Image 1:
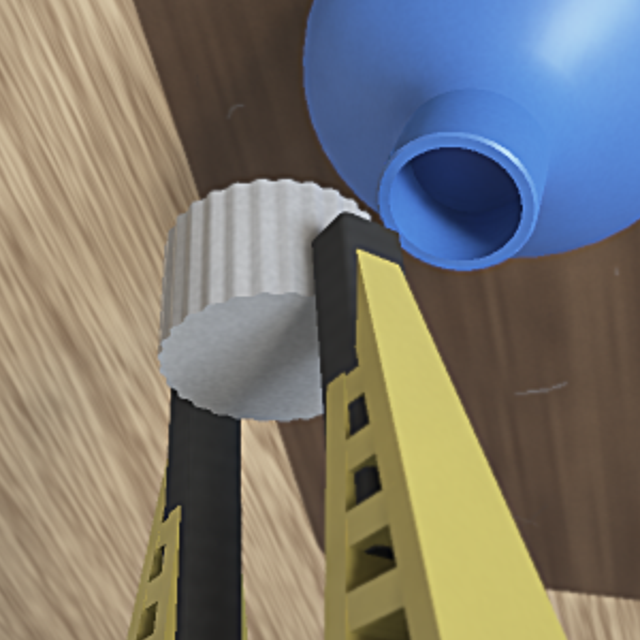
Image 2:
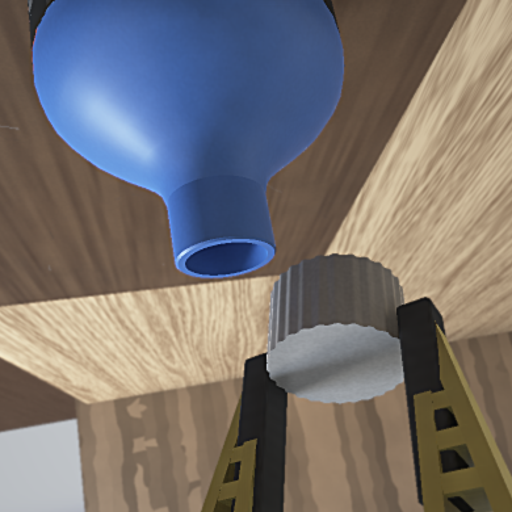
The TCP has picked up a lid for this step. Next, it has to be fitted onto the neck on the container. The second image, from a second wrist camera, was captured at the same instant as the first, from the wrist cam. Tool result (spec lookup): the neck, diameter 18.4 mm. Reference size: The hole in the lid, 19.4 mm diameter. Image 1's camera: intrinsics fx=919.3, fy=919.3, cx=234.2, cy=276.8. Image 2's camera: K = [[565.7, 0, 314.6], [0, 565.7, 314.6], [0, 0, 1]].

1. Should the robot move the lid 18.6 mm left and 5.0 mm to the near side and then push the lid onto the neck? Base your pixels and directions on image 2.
Not yet. Swing the lid's rear end 10° right and 23° to the far side, pivoting on its leading end. Then make that move, and push it straight on.
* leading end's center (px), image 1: (272, 254)
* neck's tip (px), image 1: (454, 206)
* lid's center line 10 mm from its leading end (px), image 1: (274, 324)
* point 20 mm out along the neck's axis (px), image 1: (417, 307)
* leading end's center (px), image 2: (336, 300)
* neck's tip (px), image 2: (227, 259)
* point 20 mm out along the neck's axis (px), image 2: (244, 365)
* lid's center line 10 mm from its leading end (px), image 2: (338, 343)
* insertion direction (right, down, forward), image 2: [-0.19, -0.95, 0.26]
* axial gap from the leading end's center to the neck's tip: 10.0 mm
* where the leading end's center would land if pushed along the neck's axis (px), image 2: (326, 251)
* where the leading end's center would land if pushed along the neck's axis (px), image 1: (298, 210)
